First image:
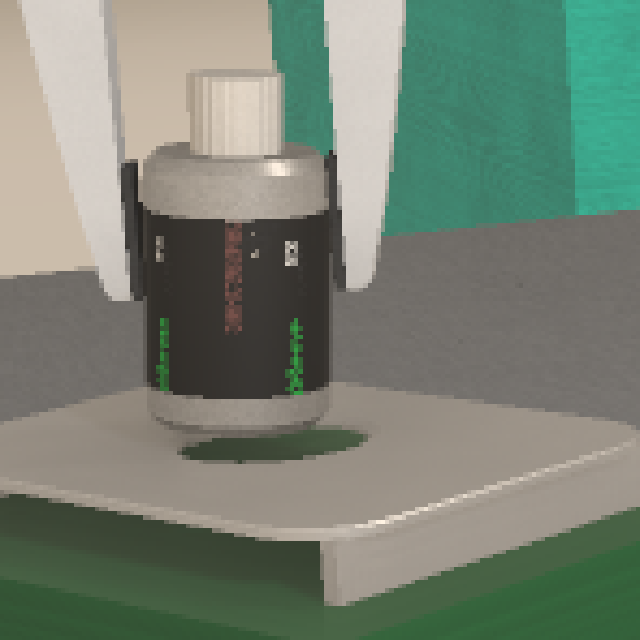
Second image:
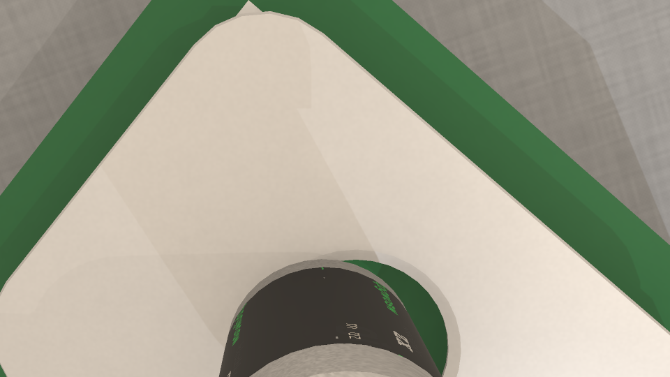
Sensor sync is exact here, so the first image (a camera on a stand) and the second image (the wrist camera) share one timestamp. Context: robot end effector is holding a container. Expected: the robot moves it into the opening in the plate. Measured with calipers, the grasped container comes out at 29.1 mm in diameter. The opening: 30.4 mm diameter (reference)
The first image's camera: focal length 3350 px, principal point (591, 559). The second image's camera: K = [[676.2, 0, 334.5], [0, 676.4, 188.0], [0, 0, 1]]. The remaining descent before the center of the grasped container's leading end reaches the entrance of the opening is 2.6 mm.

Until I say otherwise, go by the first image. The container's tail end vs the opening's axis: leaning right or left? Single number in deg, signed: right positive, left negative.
4
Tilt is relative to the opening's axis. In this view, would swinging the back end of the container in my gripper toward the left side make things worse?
No
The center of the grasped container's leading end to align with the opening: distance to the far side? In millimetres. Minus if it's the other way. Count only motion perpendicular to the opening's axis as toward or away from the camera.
-3
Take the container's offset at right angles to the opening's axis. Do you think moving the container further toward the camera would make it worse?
No
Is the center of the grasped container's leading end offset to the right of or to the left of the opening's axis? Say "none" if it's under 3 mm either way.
left
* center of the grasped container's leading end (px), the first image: (238, 419)
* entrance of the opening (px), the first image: (273, 437)
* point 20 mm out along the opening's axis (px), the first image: (262, 314)
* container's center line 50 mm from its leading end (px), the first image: (236, 107)
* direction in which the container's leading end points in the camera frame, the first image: [-0.02, 0.96, 0.26]
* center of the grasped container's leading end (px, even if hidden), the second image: (320, 345)
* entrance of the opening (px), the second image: (355, 352)
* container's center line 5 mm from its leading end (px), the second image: (322, 358)
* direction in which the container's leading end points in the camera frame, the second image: [-0.08, -0.16, 0.98]
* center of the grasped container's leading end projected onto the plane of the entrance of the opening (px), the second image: (321, 338)
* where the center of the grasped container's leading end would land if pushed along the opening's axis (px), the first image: (239, 435)
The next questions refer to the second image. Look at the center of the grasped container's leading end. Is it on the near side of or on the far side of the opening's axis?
near side
